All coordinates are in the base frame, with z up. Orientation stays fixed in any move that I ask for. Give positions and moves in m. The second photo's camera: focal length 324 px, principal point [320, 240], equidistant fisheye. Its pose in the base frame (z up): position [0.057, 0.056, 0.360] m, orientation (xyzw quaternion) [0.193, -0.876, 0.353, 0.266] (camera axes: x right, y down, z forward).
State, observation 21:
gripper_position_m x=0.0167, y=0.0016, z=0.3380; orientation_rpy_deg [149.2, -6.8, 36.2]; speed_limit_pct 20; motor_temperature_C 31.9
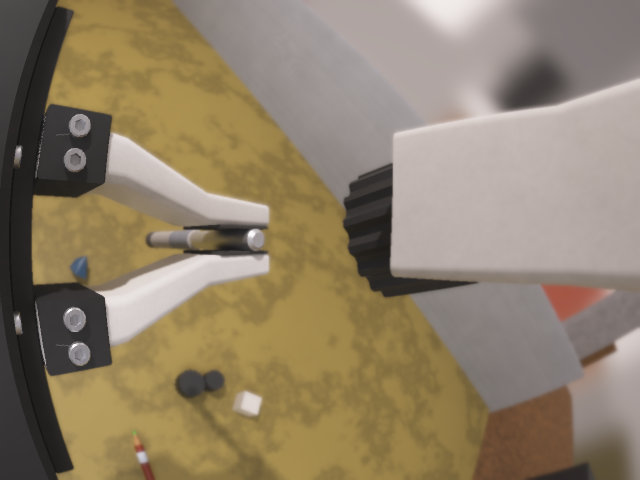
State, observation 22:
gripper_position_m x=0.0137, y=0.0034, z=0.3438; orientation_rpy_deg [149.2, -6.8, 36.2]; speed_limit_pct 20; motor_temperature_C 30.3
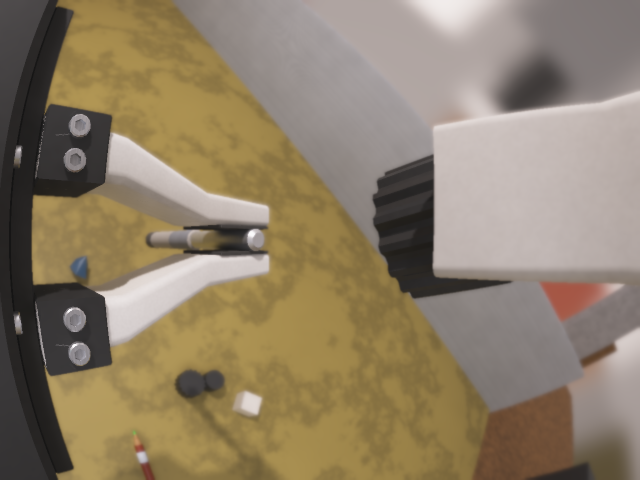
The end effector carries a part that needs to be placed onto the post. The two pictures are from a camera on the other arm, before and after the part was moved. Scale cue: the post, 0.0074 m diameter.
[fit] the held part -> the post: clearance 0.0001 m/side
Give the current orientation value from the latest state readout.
[149.2, -6.8, 36.2]

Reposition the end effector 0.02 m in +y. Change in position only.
x=0.0000, y=0.0200, z=0.0000
